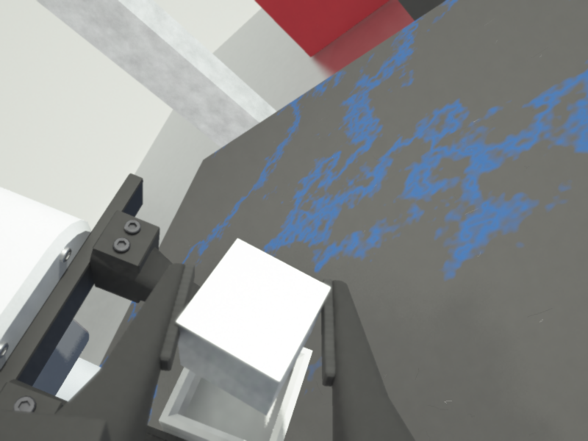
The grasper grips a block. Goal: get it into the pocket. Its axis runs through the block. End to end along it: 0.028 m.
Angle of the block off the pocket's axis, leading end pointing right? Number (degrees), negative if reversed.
-2
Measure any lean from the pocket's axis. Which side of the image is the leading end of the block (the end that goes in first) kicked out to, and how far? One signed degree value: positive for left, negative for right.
2°
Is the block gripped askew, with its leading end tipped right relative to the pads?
No
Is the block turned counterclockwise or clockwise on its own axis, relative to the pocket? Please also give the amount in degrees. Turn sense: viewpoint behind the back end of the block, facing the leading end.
Clockwise, 9°
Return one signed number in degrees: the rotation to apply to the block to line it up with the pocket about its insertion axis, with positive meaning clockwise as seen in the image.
-9
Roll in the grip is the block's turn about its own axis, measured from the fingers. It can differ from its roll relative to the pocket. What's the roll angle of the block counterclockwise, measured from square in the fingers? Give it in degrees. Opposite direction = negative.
-24
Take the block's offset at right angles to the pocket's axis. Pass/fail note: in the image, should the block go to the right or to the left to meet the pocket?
To the left
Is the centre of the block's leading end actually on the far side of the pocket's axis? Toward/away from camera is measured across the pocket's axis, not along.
Yes
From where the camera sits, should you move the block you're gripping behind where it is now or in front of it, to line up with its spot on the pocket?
In front
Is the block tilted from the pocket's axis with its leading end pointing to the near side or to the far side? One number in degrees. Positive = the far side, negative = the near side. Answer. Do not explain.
-1
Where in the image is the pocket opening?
[239, 383]
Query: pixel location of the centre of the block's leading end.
[248, 348]
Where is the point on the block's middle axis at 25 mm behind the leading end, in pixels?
[255, 309]
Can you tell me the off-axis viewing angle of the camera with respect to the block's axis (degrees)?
21°
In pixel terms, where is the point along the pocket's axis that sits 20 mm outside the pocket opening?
[241, 363]
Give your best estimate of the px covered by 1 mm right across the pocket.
3.1
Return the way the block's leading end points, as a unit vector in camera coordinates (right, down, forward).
[-0.14, 0.58, 0.80]
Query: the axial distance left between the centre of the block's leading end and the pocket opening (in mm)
27.5 mm
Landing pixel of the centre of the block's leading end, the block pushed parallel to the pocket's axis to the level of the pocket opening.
[245, 378]
